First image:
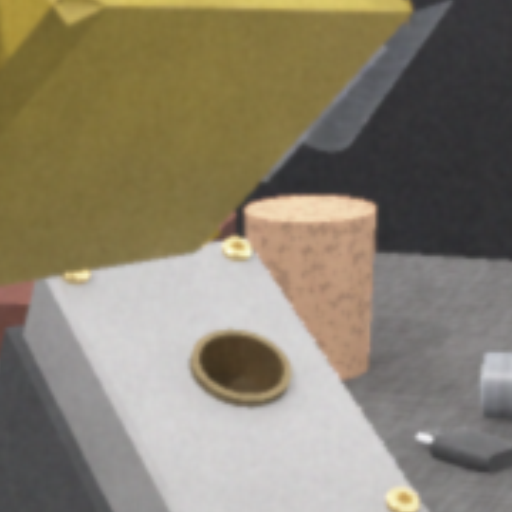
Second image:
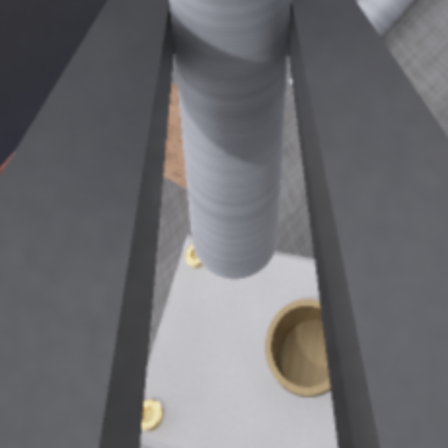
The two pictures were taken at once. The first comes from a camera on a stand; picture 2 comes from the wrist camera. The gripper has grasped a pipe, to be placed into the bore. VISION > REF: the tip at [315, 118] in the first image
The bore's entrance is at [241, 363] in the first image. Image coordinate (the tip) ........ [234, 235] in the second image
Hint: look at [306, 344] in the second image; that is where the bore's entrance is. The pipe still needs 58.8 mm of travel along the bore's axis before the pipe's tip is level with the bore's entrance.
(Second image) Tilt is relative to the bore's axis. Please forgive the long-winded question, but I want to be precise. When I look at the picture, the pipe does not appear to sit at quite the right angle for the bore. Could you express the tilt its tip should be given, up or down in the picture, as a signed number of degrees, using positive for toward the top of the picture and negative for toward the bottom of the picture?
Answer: +3°

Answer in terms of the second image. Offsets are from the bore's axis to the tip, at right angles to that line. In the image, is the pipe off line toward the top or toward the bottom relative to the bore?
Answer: Toward the top

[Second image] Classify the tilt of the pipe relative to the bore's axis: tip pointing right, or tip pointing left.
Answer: left

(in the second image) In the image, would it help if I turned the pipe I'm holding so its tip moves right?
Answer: Yes
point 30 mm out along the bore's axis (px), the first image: [276, 243]
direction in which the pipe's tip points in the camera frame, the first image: [-0.48, 0.72, 0.51]
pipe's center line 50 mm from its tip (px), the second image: [231, 62]
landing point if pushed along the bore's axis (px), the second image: [305, 339]
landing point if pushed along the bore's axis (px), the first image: [245, 361]

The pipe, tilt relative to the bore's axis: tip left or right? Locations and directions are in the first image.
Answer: left

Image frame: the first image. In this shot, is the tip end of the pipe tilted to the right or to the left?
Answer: It's tilted to the left.
